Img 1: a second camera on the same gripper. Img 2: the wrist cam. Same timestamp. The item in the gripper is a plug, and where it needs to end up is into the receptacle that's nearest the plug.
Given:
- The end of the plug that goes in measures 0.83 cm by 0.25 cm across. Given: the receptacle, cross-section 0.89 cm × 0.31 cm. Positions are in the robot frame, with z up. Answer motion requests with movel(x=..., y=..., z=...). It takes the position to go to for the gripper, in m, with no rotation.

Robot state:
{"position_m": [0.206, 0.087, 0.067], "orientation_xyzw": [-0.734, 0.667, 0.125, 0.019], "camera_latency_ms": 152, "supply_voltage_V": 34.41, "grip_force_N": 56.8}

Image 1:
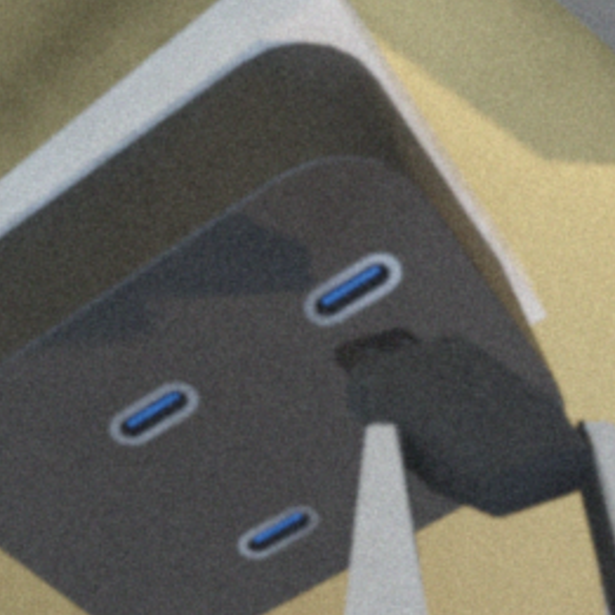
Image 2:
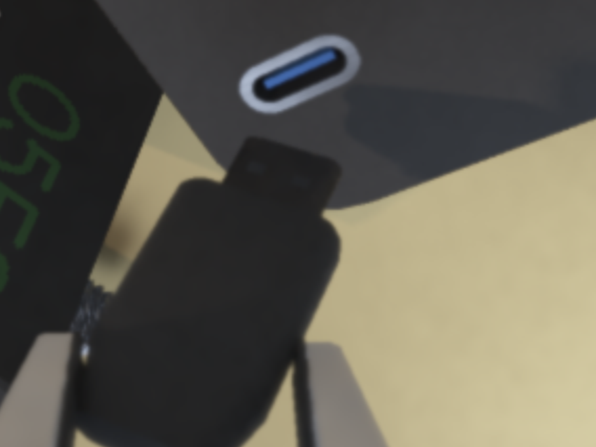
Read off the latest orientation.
[-0.734, 0.667, 0.125, 0.019]
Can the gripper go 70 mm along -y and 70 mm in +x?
movel(x=0.276, y=0.017, z=0.067)
